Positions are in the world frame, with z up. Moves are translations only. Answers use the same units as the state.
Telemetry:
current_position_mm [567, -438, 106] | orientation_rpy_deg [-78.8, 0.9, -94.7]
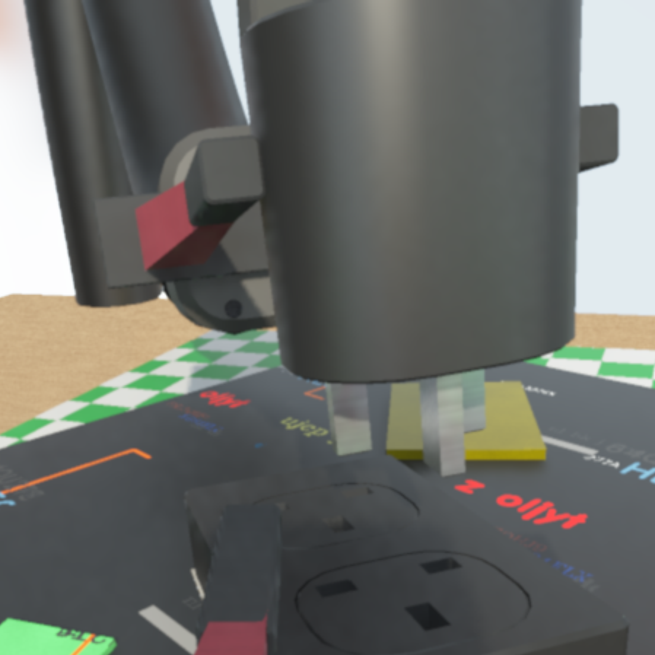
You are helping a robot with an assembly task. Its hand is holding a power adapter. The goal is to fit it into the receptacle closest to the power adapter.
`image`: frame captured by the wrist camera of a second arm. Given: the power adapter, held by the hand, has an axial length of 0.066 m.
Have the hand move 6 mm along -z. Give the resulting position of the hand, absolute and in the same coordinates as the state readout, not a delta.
[567, -438, 100]
